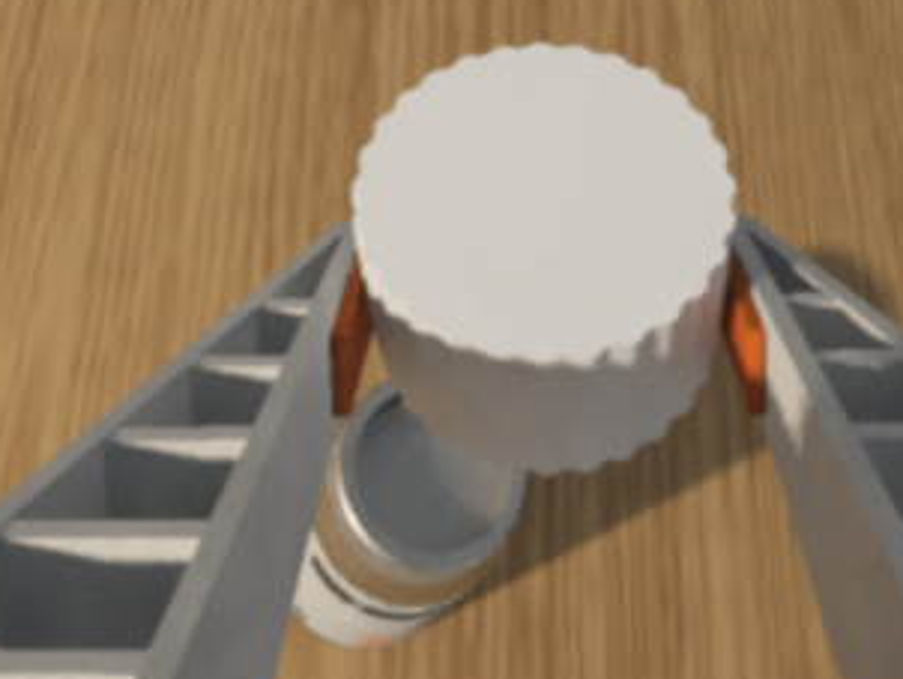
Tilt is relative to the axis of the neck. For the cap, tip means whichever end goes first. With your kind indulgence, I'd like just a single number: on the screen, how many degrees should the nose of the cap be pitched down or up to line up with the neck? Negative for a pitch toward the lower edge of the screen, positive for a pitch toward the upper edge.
+12.1°
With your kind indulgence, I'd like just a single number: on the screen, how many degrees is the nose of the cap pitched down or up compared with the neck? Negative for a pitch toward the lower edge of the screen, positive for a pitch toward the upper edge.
-12.1°
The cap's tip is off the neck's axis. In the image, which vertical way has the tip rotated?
Down
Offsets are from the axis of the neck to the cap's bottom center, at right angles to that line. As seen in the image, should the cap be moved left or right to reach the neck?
Right
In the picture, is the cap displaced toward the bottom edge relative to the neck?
Yes
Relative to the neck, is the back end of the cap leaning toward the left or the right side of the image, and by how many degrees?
Toward the left side, 14.6 degrees
